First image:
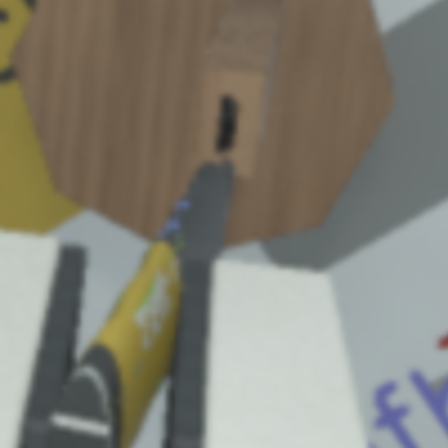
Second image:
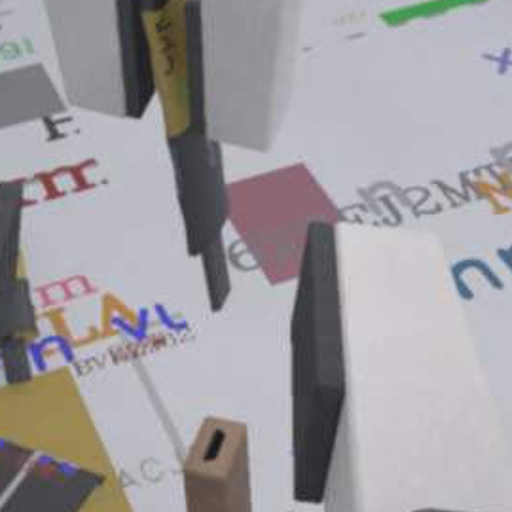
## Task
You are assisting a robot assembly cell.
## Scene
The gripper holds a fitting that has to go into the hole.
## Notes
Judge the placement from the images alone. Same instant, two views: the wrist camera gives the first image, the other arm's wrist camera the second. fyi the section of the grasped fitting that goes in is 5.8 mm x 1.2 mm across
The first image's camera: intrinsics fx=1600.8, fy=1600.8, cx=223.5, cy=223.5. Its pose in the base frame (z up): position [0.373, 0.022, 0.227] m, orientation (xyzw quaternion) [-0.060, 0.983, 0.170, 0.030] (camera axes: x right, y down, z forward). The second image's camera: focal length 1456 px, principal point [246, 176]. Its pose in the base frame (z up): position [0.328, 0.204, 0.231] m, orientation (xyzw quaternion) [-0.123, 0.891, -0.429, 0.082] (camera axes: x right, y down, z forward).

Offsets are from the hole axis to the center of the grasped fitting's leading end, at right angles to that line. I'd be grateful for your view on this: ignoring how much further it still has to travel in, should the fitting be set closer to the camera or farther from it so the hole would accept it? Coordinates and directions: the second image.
closer
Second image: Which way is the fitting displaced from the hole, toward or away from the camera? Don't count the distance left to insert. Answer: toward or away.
away
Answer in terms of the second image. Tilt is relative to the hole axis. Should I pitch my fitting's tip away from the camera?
Yes.
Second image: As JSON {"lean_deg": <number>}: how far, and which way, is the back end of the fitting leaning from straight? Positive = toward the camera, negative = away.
{"lean_deg": -1.7}
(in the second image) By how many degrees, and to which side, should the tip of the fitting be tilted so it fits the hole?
4.6° to the left
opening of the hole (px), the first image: [227, 125]
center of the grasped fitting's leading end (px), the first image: [226, 187]
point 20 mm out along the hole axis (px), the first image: [210, 183]
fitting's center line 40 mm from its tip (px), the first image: [125, 372]
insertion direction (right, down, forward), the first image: [0.08, -0.33, 0.94]
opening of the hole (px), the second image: [214, 445]
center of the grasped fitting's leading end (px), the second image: [222, 299]
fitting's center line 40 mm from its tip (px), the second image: [178, 54]
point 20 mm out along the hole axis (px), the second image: [207, 349]
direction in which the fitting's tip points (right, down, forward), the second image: [0.12, 0.79, 0.60]
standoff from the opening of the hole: 27.8 mm
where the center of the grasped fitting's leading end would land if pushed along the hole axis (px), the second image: [231, 435]
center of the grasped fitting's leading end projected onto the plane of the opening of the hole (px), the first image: [247, 105]
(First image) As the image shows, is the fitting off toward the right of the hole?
Yes
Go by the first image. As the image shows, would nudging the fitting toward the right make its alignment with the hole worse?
Yes
